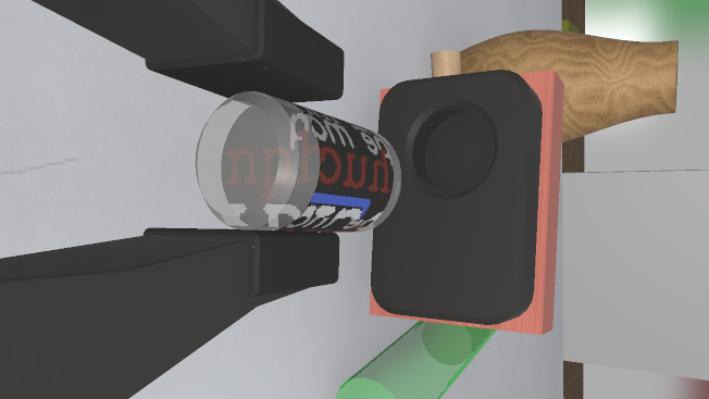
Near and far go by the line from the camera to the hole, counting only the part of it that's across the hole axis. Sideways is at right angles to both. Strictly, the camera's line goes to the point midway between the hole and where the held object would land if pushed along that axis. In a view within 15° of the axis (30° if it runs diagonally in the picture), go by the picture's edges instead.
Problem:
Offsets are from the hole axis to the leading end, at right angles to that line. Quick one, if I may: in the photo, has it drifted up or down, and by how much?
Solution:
Down, 13.9 mm
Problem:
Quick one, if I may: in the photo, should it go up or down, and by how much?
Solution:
Up, 13.9 mm
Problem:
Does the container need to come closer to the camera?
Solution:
Yes.
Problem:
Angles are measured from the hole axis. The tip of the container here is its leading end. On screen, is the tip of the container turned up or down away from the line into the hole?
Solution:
up
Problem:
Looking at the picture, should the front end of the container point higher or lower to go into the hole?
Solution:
lower
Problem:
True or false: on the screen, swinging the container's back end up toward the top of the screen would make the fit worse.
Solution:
False
